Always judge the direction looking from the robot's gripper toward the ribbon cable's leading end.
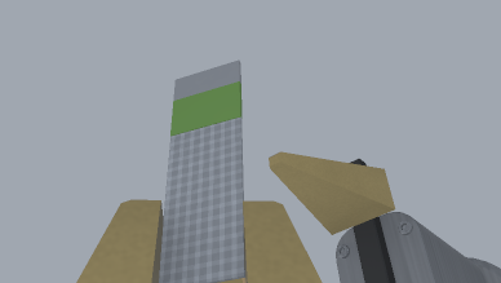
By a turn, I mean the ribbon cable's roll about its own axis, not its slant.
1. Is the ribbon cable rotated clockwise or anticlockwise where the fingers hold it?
anticlockwise

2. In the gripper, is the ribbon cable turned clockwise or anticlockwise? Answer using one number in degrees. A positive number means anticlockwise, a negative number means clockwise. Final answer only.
23
